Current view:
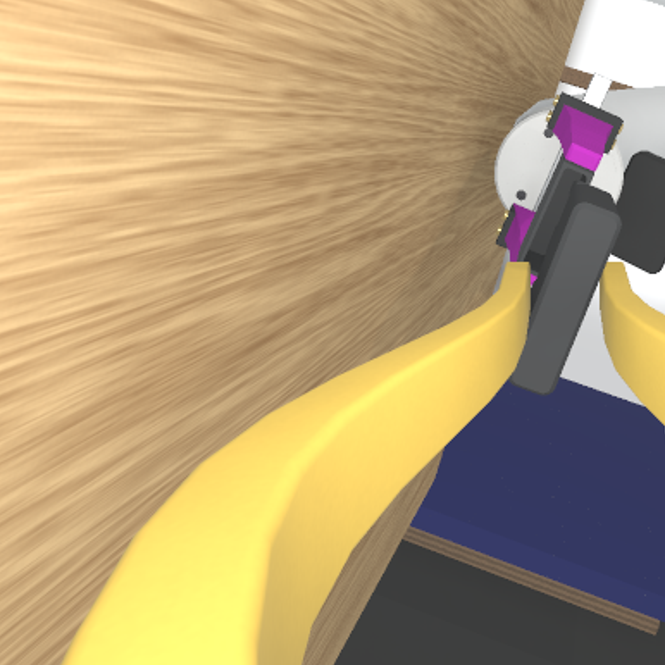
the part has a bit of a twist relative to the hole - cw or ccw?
ccw
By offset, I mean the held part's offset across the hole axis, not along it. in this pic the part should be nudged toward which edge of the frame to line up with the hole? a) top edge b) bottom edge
b
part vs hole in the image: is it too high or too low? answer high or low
high
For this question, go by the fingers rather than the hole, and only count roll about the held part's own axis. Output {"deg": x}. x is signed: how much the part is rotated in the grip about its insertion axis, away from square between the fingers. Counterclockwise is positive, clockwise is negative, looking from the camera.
{"deg": -21}
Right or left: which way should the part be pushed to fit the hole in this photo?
It should be pushed to the left.
